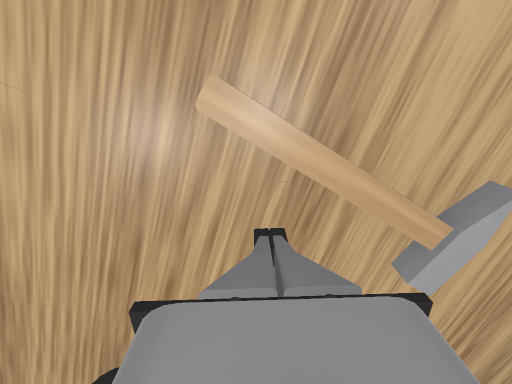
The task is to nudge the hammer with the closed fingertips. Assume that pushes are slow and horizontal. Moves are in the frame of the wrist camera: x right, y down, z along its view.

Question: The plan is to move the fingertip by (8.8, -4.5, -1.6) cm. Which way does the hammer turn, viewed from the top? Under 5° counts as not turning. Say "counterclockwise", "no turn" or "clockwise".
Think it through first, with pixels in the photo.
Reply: The push goes from (269, 236) to (427, 160).
In the photo, it goes mostly right.
The center of mass is at (432, 237).
The push's line passes above the center of mass.
Pushing right, above the center of mass, turns it clockwise.
Answer: clockwise

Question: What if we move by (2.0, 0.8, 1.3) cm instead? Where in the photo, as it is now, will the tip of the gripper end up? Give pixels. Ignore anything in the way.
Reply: (297, 244)

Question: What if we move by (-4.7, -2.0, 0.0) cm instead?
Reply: (194, 203)

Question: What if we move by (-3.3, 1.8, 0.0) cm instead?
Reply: (217, 265)
